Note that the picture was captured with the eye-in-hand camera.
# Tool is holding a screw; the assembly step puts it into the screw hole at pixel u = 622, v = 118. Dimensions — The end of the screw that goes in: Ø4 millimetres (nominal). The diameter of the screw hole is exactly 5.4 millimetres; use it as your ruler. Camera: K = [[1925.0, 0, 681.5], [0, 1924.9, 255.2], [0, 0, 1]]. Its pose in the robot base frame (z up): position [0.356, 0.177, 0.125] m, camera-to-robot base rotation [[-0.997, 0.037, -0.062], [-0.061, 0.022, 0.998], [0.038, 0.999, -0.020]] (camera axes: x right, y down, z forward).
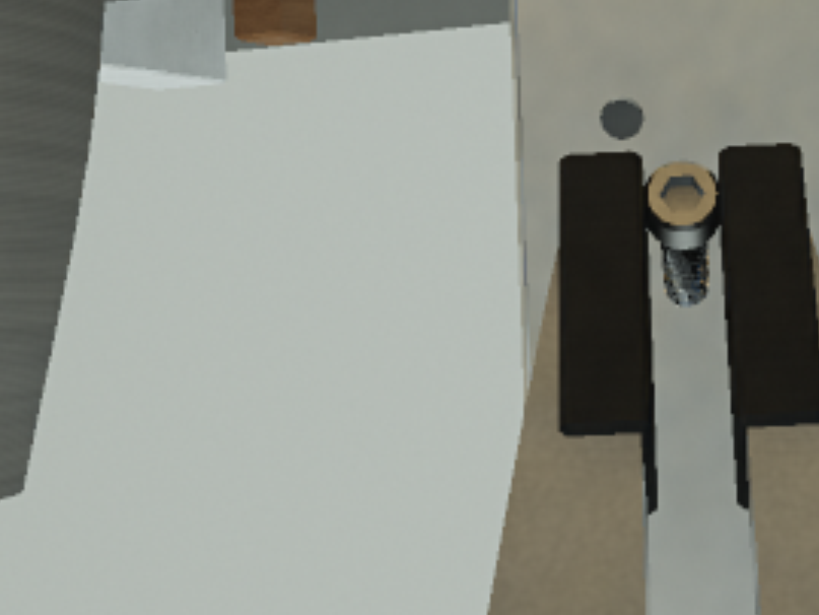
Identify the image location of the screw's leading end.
(686, 287)
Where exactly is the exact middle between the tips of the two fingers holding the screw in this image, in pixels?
(682, 197)
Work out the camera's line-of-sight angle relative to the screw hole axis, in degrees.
6
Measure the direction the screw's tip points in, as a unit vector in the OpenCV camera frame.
[0.02, 0.38, 0.93]
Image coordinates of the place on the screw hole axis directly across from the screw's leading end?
(645, 45)
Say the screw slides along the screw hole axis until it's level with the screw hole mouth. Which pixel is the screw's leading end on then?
(651, 290)
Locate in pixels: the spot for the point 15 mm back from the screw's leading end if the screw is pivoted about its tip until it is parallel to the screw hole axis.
(698, 286)
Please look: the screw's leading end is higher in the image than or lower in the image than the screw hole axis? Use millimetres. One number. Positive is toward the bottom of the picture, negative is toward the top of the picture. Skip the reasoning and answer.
+21
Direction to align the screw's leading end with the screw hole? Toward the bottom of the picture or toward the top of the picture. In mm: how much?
21 mm up
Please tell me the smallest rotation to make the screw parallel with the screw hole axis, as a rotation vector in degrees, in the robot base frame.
[-21, 0, -4]
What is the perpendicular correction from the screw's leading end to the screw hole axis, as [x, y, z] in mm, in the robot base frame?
[2.9, 0.0, -21.5]
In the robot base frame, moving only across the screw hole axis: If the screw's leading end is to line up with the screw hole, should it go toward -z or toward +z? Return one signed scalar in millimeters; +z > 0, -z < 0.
-22
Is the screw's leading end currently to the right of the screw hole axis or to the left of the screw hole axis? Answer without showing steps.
right
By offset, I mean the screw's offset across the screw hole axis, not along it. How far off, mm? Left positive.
-4 mm
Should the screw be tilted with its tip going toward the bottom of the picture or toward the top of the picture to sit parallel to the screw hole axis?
up
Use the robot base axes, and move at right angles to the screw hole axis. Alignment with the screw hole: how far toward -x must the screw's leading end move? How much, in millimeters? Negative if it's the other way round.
-3
